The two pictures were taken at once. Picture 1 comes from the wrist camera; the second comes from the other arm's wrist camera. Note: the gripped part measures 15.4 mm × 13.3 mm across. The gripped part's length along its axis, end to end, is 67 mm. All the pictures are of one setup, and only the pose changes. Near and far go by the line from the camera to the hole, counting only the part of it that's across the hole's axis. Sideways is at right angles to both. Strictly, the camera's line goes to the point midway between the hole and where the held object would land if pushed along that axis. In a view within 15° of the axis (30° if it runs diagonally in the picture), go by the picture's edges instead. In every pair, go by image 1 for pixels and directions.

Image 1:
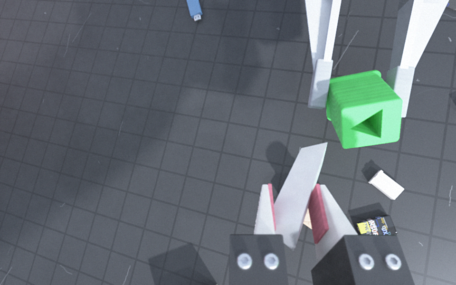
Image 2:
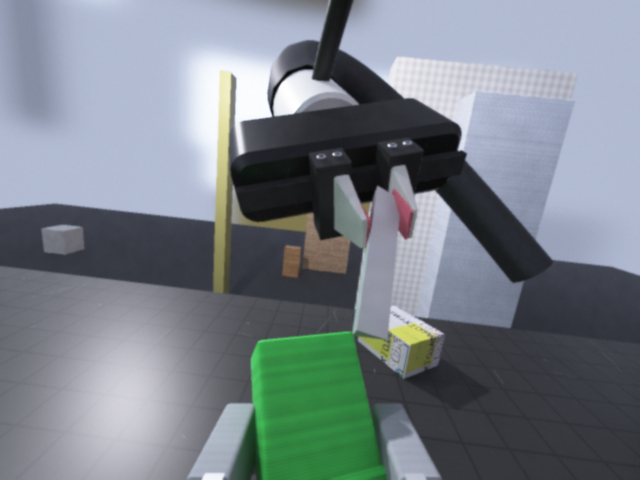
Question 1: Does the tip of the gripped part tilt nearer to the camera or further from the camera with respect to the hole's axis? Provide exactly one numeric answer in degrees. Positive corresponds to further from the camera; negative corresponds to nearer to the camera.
16
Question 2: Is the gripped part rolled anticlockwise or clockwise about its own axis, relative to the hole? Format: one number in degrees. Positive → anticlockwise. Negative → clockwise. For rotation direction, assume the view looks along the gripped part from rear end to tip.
-15
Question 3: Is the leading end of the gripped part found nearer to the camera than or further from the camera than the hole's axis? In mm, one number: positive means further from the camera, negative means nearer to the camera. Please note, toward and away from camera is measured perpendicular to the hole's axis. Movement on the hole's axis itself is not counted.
0.6
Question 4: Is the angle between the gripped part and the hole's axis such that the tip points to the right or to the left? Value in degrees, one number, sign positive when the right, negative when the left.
15
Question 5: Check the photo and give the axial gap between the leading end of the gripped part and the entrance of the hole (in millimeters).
3.3

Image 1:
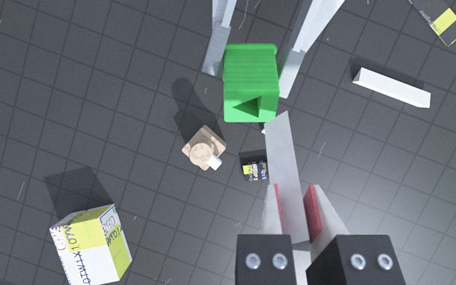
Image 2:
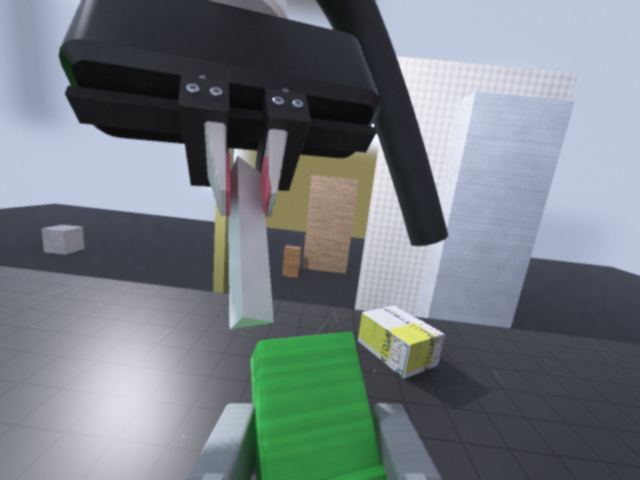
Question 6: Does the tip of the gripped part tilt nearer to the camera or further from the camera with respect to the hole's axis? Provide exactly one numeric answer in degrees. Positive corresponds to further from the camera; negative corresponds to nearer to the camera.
3
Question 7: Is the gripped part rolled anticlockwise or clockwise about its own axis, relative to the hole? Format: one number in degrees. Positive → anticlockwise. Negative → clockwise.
13
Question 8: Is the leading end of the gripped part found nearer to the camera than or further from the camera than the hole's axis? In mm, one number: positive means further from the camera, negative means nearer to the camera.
3.3
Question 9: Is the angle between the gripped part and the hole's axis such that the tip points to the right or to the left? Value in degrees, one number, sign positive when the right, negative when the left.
-1
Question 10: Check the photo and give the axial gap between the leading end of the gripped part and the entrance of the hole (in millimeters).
9.3

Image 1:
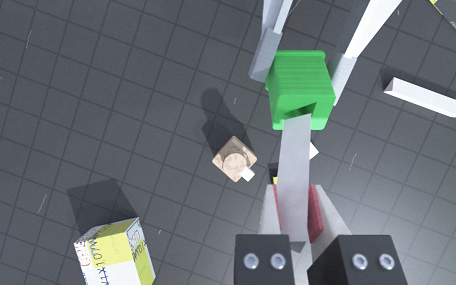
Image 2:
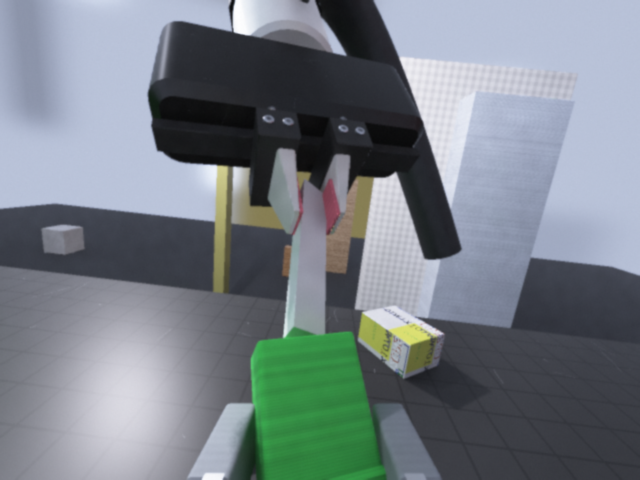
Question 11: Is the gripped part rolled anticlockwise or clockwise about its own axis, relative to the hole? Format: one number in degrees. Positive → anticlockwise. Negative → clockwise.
3
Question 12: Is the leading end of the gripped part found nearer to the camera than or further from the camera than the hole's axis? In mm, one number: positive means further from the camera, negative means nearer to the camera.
1.2
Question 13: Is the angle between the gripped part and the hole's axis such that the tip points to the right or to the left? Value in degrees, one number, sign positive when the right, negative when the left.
11
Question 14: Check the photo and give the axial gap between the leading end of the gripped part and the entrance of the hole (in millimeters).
4.2

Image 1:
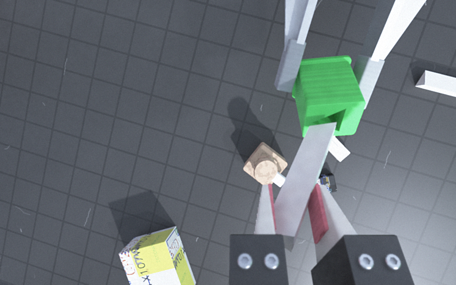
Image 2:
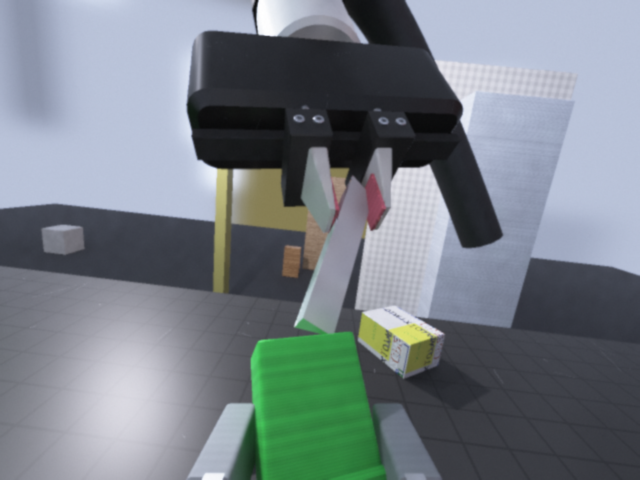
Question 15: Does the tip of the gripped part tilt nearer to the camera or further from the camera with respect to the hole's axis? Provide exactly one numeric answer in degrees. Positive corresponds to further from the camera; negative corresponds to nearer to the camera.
14
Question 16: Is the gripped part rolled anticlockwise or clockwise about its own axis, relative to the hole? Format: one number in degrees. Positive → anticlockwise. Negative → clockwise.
0
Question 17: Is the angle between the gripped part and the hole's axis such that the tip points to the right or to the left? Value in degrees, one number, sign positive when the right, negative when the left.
23
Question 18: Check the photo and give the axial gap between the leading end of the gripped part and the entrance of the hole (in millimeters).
5.9

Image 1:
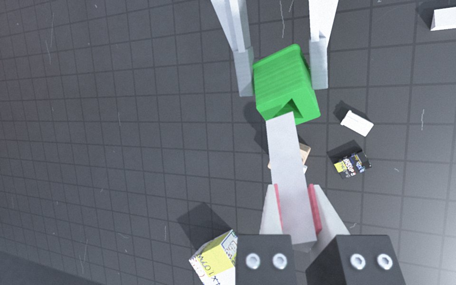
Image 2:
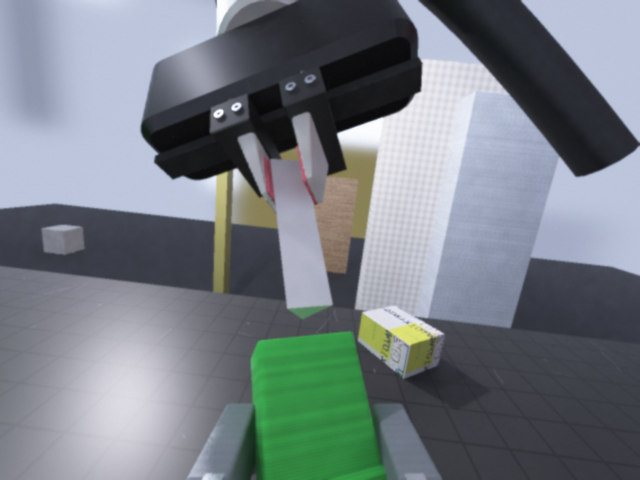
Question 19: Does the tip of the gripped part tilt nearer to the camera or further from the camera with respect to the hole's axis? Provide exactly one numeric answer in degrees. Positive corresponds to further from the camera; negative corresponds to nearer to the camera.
0
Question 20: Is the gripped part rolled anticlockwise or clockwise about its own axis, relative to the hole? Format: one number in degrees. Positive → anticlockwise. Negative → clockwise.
-31
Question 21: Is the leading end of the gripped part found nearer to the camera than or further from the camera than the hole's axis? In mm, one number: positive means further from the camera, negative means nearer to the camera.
-4.4
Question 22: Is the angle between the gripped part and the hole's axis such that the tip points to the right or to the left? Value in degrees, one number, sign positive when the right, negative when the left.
0
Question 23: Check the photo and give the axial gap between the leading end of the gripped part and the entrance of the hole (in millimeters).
9.9
